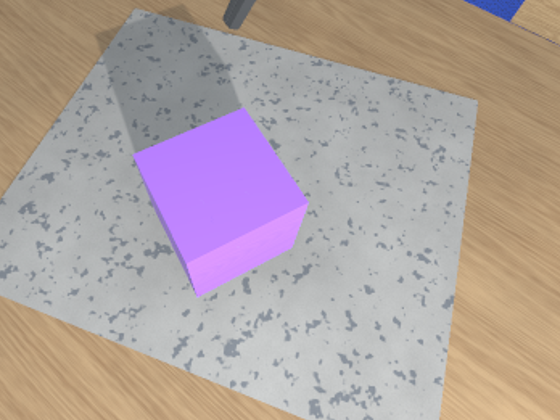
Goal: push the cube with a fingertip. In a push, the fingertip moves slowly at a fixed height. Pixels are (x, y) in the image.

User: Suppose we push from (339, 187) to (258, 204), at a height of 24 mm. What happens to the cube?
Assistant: It slides along with almost no turn.
